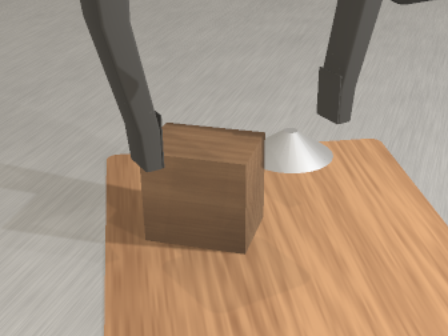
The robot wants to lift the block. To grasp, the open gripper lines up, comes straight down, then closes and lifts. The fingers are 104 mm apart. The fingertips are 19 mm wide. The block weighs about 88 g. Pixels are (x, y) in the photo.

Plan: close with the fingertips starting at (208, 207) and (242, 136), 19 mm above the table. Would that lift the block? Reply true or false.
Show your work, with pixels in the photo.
Way in: a finger hits the block at (223, 151).
Answer: false
